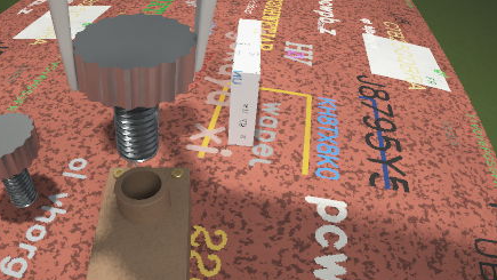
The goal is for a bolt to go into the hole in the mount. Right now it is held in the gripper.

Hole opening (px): (141, 184)
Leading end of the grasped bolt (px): (138, 149)
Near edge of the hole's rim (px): (143, 199)
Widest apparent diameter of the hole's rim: 40 px
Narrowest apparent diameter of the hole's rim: 29 px
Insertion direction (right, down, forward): [-0.03, 0.68, 0.73]
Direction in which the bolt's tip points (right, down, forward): [-0.11, 0.65, 0.75]
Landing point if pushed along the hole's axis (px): (143, 182)

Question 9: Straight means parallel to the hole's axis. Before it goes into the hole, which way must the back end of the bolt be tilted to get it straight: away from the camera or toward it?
The back end must be tilted 2.7° away from the camera.

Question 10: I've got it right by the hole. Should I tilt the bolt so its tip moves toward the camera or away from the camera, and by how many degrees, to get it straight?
Tip toward the camera, 2.7°

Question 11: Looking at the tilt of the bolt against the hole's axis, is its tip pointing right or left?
Left

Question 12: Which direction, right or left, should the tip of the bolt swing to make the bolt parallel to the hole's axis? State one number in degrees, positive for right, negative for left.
3.8
